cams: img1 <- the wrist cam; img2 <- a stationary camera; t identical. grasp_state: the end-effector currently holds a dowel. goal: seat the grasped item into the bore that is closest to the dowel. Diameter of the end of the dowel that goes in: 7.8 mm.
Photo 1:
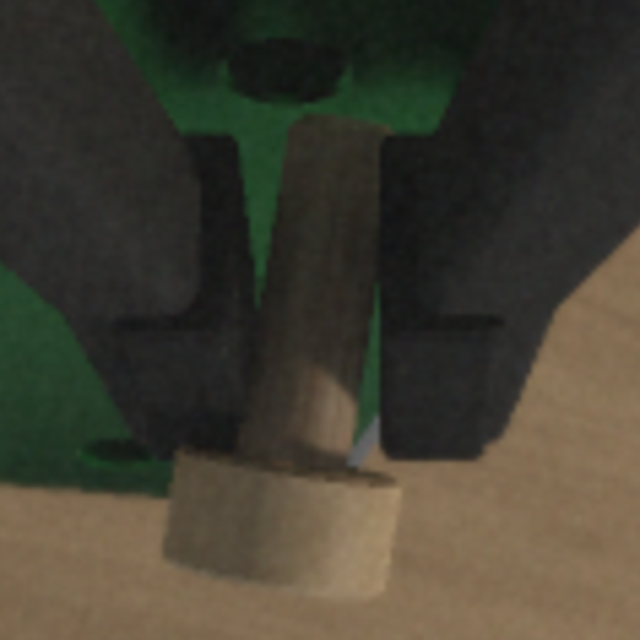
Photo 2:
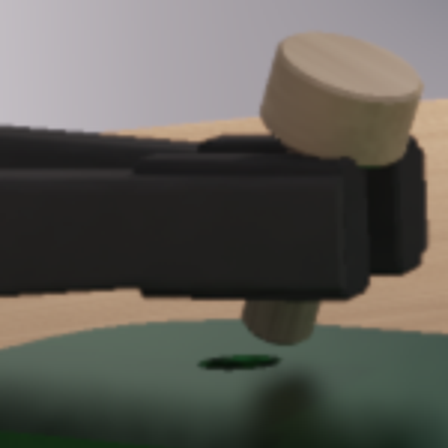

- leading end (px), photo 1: (347, 121)
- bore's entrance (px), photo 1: (286, 72)
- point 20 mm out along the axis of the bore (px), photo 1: (280, 343)
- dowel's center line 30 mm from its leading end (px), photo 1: (275, 555)
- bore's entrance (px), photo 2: (240, 362)
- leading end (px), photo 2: (274, 331)
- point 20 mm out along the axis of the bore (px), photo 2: (231, 172)
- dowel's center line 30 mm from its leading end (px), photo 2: (347, 77)
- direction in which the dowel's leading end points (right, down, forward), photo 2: [-0.30, 0.88, 0.37]
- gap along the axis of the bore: 3 mm
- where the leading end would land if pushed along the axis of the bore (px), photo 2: (275, 355)
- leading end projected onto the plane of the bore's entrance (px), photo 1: (348, 89)
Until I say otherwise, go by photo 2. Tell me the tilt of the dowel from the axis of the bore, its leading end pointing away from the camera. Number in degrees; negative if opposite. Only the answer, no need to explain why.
+18.1
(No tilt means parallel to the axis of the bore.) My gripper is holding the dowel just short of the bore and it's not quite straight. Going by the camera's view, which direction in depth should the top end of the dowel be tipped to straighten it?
Away from the camera
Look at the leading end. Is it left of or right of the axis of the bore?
right
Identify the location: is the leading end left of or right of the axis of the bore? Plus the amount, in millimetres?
right, 4 mm
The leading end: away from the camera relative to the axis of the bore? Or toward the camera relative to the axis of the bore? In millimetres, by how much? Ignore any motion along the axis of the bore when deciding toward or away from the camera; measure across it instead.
away, 3 mm
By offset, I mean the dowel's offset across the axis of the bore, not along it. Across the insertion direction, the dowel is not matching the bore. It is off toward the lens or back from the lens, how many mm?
Back from the lens, 3 mm.
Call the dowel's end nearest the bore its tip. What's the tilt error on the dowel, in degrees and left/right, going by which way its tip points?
16.5° left
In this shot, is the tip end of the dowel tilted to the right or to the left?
It's tilted to the left.
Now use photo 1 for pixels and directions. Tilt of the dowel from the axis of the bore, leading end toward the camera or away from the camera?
toward
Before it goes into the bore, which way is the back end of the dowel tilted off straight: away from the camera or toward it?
The back end is tilted 22.8° away from the camera.
